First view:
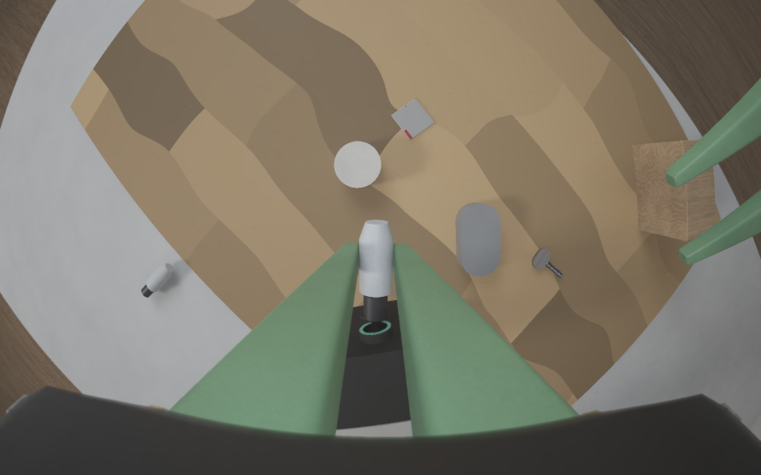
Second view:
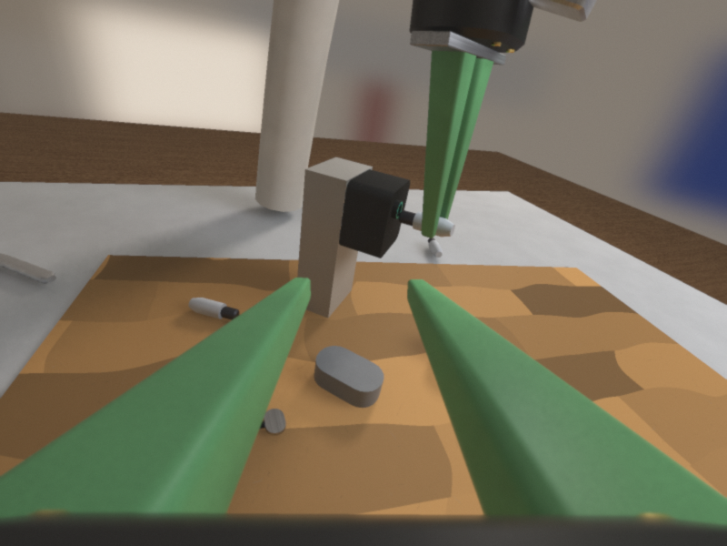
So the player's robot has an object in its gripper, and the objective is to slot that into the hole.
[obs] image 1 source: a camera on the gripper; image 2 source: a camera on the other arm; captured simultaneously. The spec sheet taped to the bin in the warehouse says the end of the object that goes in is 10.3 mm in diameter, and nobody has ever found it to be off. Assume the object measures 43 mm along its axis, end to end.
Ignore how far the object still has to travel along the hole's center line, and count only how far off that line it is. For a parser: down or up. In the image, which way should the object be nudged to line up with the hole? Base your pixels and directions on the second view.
up
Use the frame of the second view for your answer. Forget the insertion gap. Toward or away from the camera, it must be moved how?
Toward the camera
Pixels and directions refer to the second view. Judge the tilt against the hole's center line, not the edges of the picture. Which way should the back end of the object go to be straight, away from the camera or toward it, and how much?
Away from the camera, 13 degrees.
